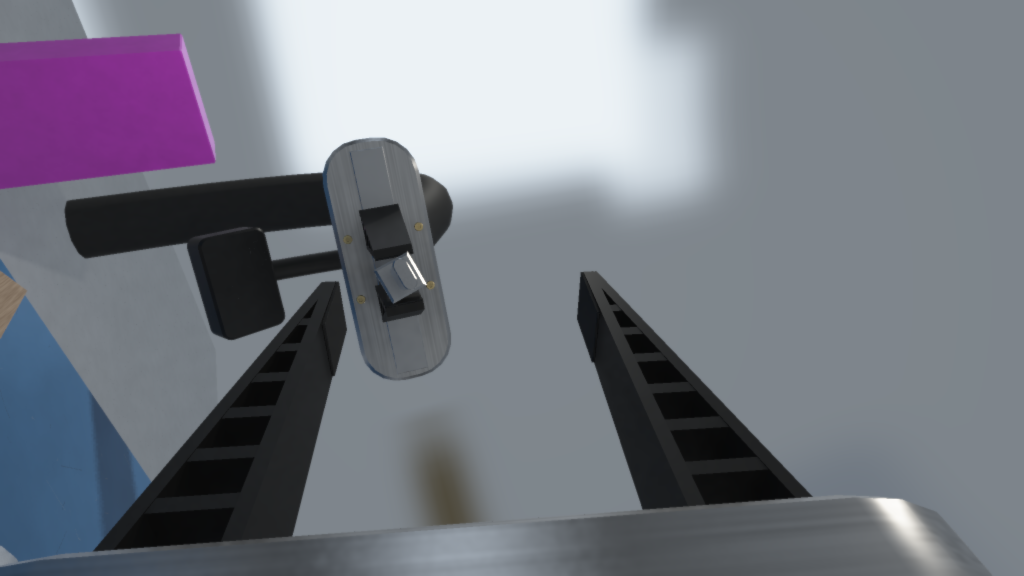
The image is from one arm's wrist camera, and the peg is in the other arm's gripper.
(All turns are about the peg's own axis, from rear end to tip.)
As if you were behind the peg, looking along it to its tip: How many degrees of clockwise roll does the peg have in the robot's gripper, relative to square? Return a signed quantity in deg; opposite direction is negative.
18

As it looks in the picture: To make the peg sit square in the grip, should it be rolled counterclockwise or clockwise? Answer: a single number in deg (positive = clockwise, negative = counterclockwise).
18

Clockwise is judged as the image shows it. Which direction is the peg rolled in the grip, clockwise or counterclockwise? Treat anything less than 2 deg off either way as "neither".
Counterclockwise

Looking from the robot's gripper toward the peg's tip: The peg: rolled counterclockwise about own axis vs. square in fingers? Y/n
No
